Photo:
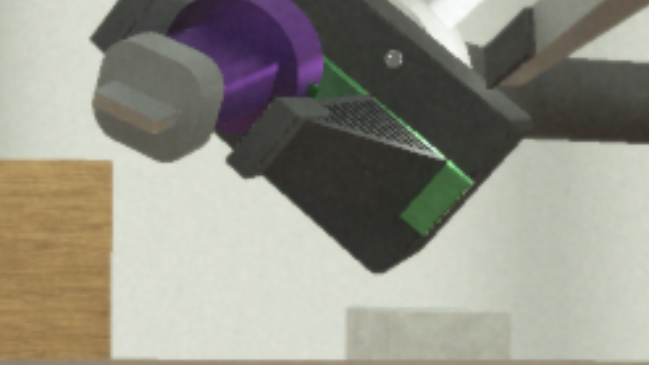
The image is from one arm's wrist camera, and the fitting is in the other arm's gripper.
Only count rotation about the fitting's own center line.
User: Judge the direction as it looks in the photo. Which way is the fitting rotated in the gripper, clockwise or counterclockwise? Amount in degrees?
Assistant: counterclockwise, 18 degrees

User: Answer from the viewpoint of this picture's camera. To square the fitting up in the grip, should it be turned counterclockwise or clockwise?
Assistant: clockwise

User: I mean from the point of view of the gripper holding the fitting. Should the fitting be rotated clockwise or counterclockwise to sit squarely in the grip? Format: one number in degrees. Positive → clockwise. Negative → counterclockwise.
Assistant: -18

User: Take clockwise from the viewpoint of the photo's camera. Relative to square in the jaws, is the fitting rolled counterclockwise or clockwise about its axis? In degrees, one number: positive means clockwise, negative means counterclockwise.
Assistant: -18
